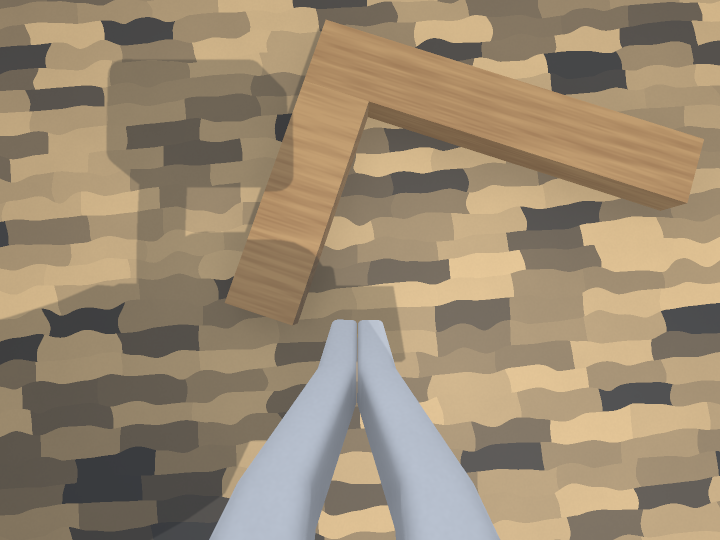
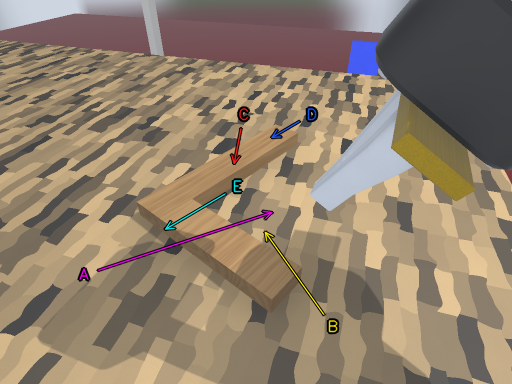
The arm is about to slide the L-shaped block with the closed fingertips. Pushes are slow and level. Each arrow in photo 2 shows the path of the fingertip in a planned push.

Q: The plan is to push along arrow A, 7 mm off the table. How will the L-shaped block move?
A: It slides, and turns counterclockwise by about 35° (seen from above).
